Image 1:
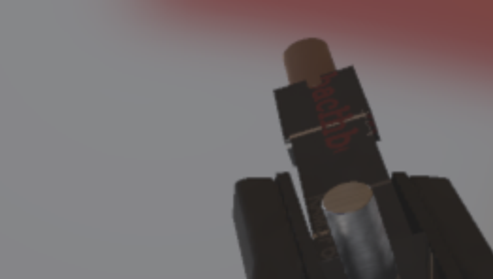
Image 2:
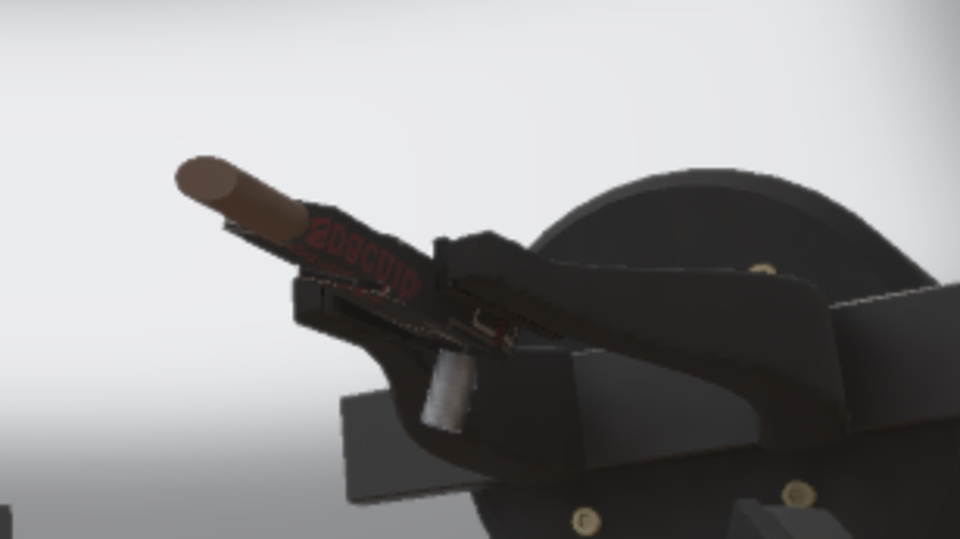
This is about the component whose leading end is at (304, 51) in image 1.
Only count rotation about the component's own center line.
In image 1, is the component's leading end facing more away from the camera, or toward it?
away

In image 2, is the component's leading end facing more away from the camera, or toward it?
toward

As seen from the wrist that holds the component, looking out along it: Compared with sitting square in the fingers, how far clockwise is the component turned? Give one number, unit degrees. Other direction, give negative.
-21
